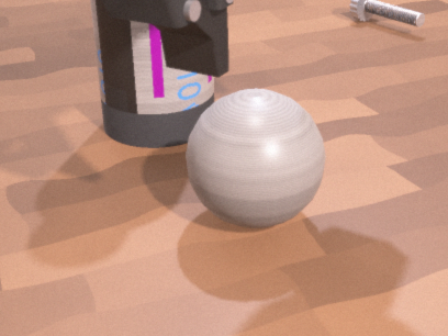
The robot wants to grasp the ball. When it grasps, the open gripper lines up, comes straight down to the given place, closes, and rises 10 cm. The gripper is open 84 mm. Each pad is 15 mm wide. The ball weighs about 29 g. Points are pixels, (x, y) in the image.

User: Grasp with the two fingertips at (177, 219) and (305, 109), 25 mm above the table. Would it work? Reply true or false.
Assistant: true
